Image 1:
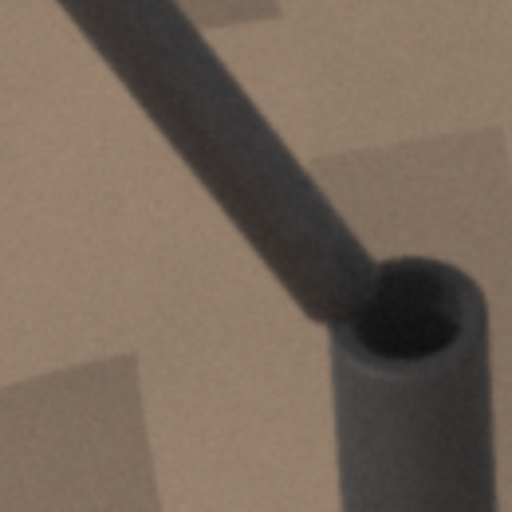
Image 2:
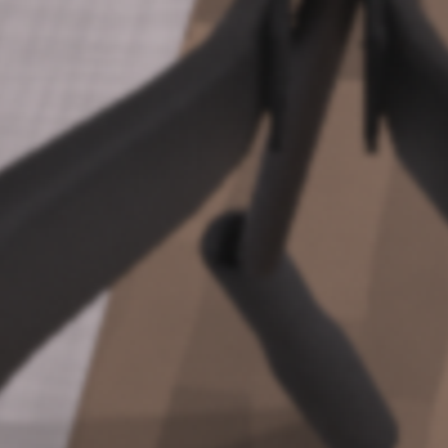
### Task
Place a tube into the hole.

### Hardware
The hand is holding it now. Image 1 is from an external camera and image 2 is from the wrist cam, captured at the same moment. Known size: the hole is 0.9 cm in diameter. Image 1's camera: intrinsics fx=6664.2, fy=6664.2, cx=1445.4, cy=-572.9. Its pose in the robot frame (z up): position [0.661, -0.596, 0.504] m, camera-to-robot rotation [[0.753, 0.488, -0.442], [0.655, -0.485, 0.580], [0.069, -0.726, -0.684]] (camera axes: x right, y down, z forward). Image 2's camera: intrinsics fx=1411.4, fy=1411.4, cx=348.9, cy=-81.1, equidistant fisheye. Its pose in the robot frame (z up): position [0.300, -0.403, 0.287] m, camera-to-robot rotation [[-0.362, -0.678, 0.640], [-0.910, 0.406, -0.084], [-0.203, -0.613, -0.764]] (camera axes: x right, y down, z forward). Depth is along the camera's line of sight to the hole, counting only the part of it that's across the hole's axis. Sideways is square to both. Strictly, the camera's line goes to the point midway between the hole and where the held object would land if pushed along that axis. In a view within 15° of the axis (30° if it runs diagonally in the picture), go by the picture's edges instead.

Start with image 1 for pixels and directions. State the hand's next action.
Tilt the tube's tail end 20° right and 5° to the far side, pivoting on its lower end. Shift the tube 5.0 mm right and 2.2 mm to the near side. Then push it straight in.
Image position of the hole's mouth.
(407, 314)
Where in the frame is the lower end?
(340, 287)
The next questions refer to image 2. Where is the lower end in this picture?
(259, 257)
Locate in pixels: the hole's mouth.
(236, 241)
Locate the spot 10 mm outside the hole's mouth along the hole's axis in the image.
(218, 212)
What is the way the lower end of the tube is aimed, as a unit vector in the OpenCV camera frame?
[-0.16, 0.59, 0.79]
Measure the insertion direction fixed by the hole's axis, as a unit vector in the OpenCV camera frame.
[0.20, 0.61, 0.76]
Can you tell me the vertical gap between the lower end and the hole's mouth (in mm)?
1.3
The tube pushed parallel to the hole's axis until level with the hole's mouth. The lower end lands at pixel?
(261, 260)
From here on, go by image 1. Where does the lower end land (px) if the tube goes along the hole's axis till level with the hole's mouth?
(340, 298)
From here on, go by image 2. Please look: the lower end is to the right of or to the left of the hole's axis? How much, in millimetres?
1.7 mm right
